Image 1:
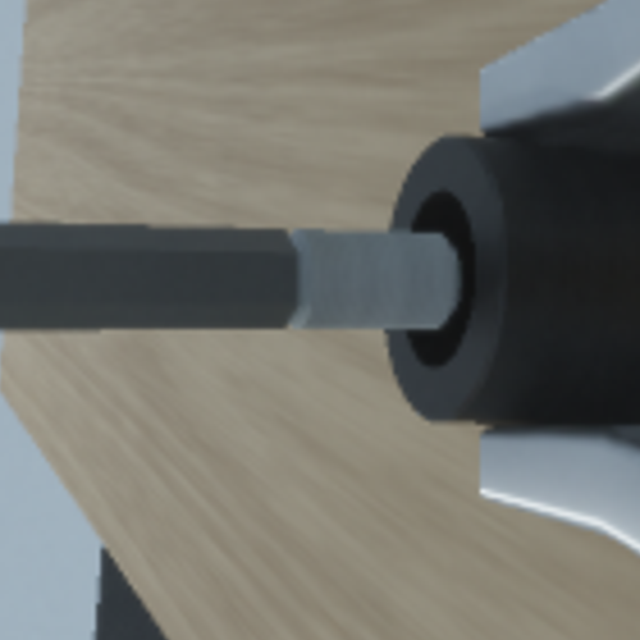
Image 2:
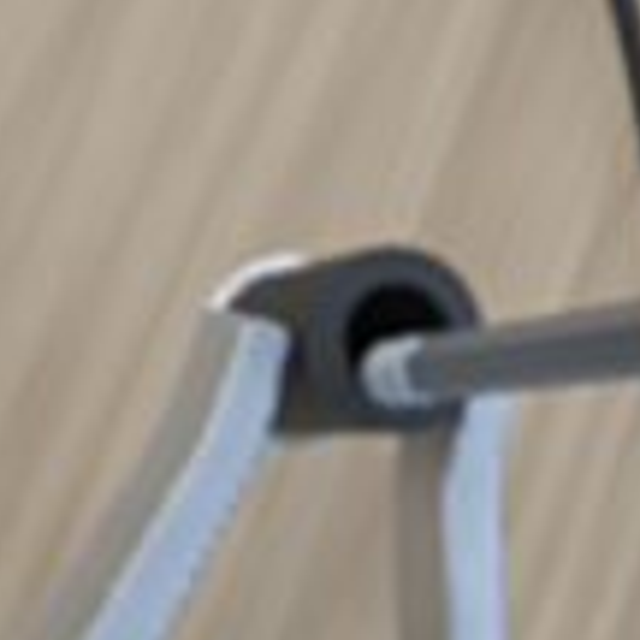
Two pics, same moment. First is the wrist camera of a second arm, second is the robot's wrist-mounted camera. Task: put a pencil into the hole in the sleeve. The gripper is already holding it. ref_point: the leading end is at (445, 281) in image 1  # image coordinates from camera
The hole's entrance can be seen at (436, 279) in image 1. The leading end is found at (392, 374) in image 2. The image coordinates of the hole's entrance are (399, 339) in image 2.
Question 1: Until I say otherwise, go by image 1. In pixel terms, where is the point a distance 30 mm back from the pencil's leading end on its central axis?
(78, 276)
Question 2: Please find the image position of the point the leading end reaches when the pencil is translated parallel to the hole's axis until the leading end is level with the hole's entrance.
(460, 282)
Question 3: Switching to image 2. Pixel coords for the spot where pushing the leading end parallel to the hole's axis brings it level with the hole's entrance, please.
(388, 375)
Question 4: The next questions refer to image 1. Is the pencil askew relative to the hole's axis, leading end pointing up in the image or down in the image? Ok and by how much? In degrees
Up, 2 degrees
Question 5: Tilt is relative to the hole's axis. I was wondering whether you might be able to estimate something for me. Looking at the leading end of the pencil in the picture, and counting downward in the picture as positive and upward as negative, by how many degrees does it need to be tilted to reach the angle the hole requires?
+2°
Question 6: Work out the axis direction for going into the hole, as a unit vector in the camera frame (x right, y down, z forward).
[0.91, 0.01, 0.40]
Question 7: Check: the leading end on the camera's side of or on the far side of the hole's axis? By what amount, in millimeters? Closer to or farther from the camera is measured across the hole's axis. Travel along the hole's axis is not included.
Camera's side, 5 mm
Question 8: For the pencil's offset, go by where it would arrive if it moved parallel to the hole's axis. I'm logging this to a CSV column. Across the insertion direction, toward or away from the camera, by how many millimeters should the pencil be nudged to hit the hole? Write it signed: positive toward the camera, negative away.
-5
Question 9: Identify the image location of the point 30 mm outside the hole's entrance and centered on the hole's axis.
(85, 260)
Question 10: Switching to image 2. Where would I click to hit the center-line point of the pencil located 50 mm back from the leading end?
(554, 351)
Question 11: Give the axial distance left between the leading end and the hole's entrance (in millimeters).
1 mm
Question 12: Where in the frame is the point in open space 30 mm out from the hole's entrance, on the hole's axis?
(497, 327)
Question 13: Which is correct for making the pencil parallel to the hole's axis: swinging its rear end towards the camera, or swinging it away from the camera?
Away
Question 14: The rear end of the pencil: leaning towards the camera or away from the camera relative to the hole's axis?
Towards
